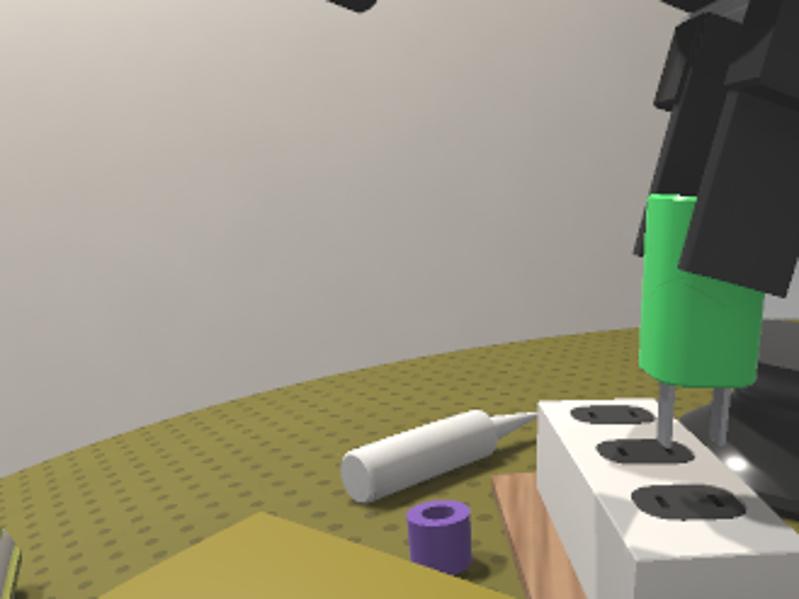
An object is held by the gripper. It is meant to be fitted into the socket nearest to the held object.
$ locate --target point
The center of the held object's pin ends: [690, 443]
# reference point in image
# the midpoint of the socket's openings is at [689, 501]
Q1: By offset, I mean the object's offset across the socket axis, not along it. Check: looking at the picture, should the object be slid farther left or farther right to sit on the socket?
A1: Farther right
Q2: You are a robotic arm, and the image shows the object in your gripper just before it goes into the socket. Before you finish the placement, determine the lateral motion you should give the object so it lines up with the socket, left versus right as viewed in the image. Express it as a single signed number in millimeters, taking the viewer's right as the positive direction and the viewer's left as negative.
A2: +1 mm
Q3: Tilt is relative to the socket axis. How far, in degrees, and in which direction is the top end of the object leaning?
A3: 2° to the left
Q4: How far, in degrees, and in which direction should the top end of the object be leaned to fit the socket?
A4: 2° to the right
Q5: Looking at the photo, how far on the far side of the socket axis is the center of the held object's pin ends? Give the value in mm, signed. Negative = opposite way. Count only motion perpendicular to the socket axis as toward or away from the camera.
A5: 6
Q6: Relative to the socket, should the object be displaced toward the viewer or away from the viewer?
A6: Toward the viewer
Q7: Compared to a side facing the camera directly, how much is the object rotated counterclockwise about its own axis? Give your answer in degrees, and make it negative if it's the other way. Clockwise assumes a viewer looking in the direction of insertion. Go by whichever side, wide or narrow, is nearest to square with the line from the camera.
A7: 21
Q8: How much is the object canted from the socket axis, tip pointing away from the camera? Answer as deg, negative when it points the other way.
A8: 1
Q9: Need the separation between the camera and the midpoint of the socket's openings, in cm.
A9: 17.3 cm
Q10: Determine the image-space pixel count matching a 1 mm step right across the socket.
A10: 4.5
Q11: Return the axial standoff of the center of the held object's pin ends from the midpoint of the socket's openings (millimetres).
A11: 12 mm
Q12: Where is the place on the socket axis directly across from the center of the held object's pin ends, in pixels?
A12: [694, 451]
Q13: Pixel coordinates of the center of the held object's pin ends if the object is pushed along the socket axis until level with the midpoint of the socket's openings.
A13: [685, 491]
